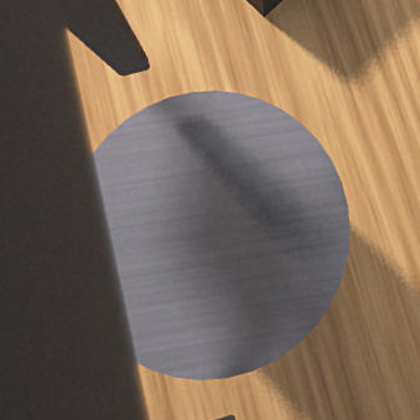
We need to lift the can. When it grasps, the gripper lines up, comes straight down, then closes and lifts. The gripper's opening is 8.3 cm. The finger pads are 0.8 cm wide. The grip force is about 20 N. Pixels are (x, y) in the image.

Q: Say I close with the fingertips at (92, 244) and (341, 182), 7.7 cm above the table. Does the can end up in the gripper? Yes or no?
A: Yes
